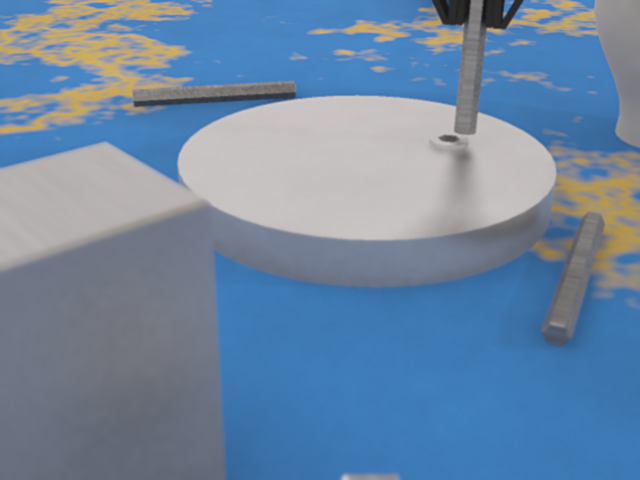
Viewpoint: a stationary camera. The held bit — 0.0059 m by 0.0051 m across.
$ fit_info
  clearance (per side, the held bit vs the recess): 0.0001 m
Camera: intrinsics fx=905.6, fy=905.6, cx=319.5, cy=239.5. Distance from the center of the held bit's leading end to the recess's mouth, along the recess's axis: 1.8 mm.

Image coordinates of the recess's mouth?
[449, 138]

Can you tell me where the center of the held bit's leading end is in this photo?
[464, 133]

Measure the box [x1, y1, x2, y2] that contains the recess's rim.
[438, 134, 460, 142]

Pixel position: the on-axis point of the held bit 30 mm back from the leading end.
[476, 17]

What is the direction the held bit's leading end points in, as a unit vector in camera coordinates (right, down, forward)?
[-0.06, 0.96, 0.28]

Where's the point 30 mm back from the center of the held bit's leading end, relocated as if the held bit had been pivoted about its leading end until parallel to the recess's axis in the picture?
[474, 20]

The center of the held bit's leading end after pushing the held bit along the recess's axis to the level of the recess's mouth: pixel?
[464, 139]

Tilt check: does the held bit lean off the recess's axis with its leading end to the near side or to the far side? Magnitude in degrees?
Near side, 11°

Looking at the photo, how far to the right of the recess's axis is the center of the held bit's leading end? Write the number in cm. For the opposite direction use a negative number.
0.4

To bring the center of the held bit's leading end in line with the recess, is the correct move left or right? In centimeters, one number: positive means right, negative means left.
-0.4

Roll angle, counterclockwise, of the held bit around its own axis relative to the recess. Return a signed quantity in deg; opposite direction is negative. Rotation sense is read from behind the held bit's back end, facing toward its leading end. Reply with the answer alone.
-2

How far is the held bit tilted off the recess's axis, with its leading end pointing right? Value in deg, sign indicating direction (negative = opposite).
-1

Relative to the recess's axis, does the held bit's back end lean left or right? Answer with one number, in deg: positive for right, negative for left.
1
